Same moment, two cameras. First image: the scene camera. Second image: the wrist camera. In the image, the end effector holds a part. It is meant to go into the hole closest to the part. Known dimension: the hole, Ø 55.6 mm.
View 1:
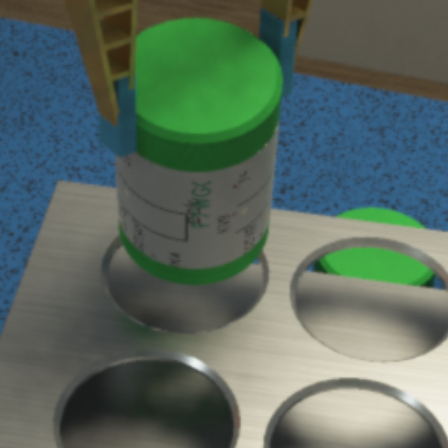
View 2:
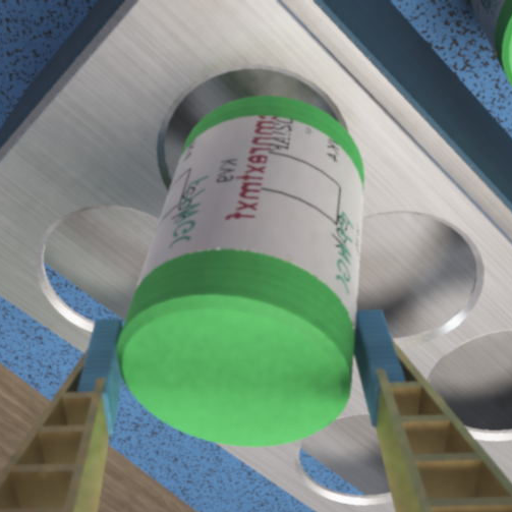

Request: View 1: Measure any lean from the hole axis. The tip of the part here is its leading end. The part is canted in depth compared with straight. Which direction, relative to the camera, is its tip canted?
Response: Away from the camera

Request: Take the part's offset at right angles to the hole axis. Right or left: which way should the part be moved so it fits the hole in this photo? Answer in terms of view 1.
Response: left

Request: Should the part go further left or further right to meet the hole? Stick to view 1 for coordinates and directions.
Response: left

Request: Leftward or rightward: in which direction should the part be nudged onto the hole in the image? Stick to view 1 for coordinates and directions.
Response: Leftward

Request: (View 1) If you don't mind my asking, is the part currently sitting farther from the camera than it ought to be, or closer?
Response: farther
